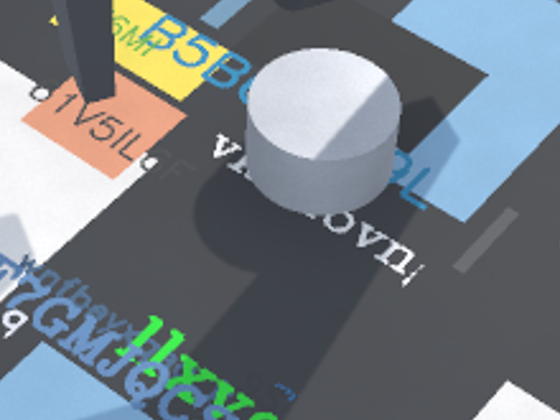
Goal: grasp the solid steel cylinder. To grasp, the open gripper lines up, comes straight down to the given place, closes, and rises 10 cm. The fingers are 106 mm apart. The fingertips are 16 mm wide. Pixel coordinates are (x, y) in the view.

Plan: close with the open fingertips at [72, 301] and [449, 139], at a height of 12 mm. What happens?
A finger catches its edge, and pushes it aside.
